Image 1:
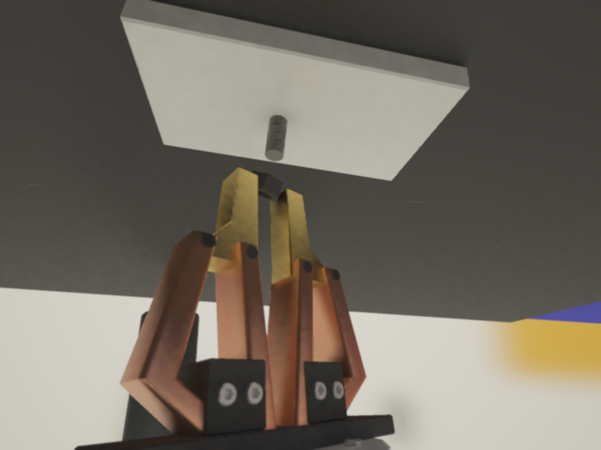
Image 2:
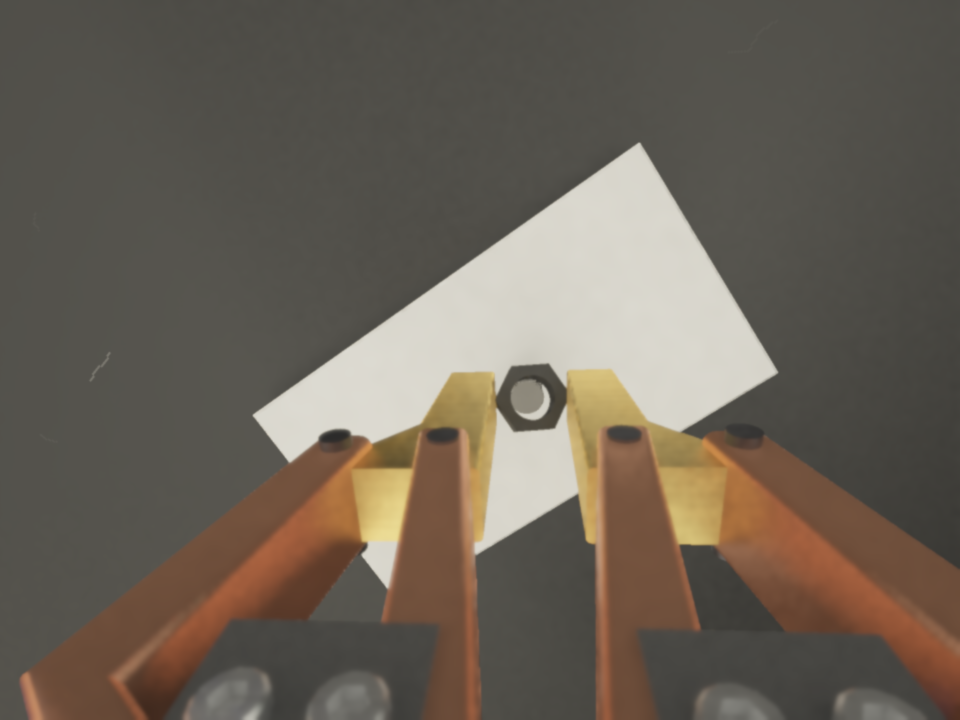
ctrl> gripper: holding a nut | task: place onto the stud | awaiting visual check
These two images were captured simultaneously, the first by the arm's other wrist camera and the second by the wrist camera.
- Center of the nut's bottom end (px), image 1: (268, 179)
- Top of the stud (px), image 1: (274, 156)
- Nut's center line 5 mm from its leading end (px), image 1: (263, 190)
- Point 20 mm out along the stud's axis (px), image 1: (268, 199)
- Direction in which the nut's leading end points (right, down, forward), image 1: [0.36, -0.92, 0.18]
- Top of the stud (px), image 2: (526, 397)
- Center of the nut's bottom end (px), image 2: (528, 400)
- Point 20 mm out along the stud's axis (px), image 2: (531, 424)
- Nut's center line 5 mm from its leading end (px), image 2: (531, 397)
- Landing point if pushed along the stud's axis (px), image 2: (526, 388)
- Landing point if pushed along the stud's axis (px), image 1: (271, 158)
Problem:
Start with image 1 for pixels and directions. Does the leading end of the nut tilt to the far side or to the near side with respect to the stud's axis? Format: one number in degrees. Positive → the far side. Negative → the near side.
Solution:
-13
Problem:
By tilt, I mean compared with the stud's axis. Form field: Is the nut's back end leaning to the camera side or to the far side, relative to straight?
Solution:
The back end leans 13° to the far side.
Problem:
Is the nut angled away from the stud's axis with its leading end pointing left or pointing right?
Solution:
Right
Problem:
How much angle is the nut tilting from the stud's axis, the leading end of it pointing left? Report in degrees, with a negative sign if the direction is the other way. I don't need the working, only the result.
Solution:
-15
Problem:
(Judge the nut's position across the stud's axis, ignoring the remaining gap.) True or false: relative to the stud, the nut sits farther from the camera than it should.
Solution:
True
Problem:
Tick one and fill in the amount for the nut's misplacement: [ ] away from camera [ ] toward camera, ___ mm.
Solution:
Away from camera, 2 mm
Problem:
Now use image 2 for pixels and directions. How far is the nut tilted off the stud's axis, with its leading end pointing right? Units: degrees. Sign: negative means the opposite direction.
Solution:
-5
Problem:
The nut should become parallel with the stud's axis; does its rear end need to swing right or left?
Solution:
Left
